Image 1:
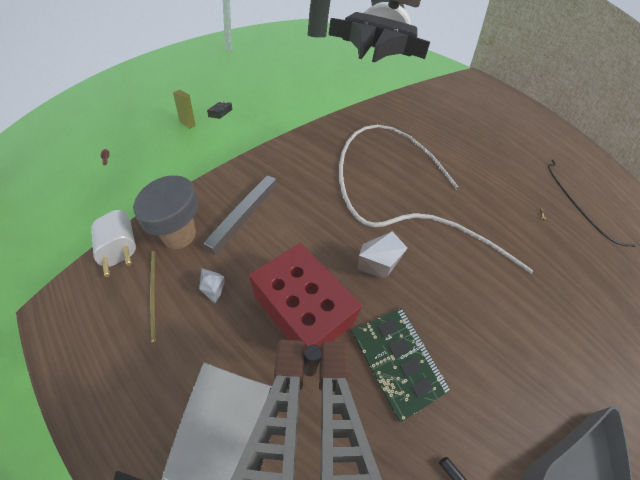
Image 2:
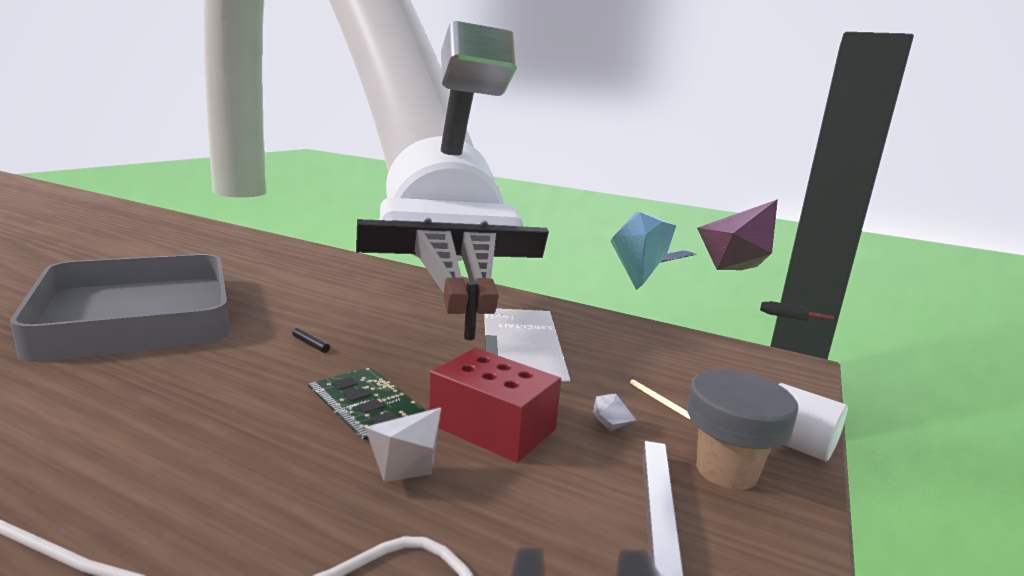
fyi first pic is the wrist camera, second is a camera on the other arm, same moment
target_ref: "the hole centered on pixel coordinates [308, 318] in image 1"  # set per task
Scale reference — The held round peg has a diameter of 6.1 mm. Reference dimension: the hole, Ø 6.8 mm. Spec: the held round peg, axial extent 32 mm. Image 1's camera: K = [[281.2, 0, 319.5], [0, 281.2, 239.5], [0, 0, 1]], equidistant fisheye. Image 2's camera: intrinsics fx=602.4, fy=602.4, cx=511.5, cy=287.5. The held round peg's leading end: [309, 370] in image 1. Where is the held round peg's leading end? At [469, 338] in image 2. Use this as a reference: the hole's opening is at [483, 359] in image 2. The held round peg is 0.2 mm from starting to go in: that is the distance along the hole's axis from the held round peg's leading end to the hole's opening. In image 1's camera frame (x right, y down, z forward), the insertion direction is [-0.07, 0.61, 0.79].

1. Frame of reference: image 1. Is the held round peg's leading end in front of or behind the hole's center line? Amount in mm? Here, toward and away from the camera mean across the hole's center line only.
26 mm in front
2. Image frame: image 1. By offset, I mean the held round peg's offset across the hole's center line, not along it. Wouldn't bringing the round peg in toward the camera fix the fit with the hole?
No
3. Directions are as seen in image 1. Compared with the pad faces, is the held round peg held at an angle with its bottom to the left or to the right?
Left
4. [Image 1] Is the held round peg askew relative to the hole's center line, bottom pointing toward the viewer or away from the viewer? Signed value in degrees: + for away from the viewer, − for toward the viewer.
-0.4
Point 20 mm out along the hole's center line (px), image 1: [309, 301]
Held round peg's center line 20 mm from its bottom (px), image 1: [311, 360]
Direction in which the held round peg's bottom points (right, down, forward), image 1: [-0.07, 0.62, 0.78]
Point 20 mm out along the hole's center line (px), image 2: [485, 322]
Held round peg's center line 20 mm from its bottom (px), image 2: [471, 303]
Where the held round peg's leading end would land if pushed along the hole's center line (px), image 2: [469, 338]
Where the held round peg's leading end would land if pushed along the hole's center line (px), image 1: [309, 370]
